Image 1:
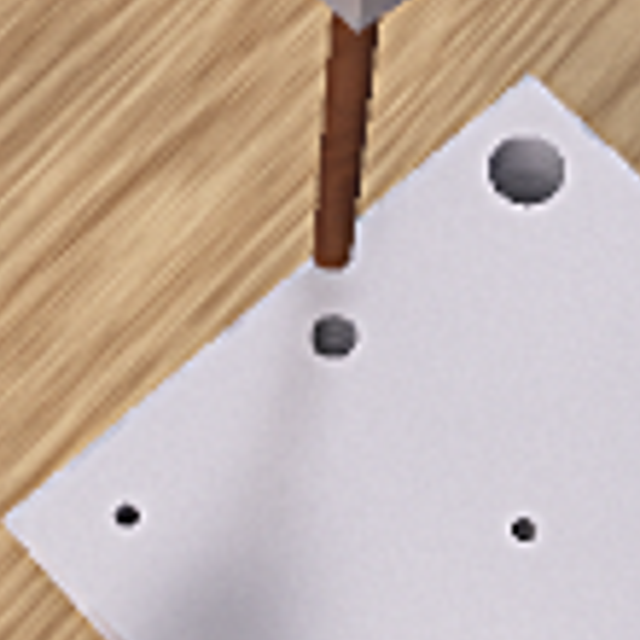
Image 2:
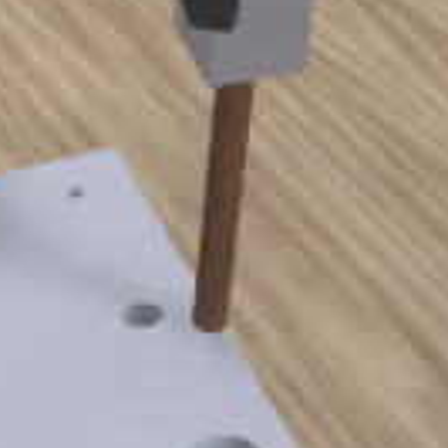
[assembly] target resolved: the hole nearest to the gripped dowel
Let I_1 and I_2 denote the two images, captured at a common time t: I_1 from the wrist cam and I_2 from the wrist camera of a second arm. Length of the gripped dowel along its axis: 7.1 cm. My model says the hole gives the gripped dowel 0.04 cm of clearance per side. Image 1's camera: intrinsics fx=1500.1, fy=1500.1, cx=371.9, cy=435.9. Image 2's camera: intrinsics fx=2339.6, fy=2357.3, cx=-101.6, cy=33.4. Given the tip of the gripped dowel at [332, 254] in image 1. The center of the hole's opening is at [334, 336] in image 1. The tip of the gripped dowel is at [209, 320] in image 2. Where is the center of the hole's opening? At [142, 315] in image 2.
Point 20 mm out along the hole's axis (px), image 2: [130, 202]

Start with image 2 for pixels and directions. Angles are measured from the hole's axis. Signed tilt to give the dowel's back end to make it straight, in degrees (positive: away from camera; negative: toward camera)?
+9°
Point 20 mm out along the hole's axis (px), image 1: [329, 274]
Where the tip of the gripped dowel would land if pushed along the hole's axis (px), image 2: [210, 329]
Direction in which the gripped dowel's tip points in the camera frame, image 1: [-0.08, 0.47, 0.88]

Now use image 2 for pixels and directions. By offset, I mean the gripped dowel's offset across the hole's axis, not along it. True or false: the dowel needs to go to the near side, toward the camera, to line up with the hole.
False
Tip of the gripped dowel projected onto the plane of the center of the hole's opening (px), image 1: [332, 259]

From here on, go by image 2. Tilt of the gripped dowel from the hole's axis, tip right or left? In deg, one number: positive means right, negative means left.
-8

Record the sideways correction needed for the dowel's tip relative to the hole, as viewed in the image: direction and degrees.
Right, 8°
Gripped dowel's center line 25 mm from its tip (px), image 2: [223, 192]
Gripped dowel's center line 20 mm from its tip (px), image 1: [341, 156]

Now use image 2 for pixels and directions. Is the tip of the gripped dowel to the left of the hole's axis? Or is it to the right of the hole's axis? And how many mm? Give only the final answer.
9.7 mm right
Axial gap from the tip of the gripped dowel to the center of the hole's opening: 1.6 mm
